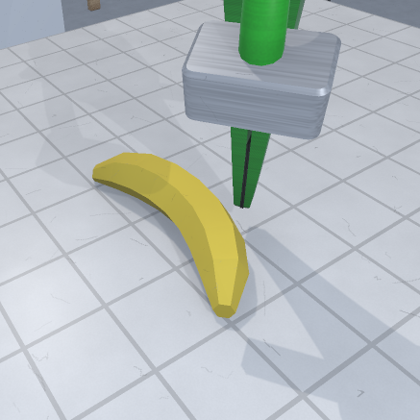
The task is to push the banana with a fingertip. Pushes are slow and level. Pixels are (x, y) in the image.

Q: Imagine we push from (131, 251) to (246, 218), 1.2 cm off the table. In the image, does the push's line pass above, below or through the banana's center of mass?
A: Below it

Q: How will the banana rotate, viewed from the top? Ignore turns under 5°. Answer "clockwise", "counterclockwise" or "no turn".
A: counterclockwise
